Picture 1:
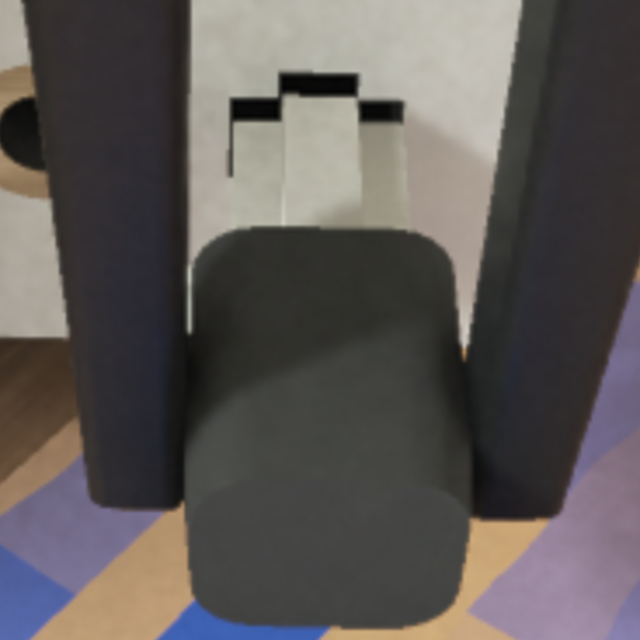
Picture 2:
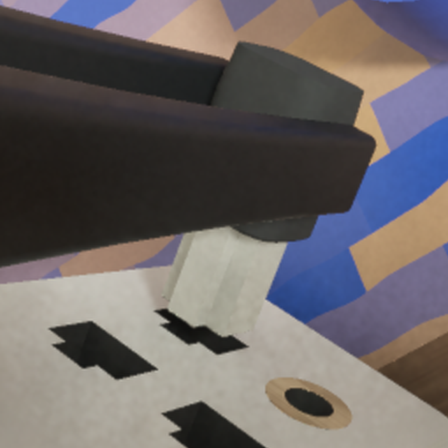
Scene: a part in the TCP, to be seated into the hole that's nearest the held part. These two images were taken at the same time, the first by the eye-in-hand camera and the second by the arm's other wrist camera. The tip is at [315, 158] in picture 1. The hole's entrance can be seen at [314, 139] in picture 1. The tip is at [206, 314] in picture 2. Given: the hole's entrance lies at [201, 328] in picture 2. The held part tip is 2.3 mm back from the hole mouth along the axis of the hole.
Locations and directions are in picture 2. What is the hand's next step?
It's lined up and straight, so slide it straight in.
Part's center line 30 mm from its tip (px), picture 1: [324, 474]
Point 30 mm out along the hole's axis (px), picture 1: [321, 448]
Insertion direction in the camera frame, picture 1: [0.05, -0.75, 0.66]
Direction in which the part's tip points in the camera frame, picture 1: [0.04, -0.75, 0.66]
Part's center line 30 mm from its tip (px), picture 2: [284, 112]
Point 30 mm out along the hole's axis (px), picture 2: [279, 129]
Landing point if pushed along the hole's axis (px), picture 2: [200, 329]
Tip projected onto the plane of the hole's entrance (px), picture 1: [314, 137]
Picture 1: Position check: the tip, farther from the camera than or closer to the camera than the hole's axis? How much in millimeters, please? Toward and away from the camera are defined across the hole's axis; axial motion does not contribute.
Closer, 0.2 mm
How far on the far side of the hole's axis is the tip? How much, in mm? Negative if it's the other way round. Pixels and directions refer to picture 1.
-0.2
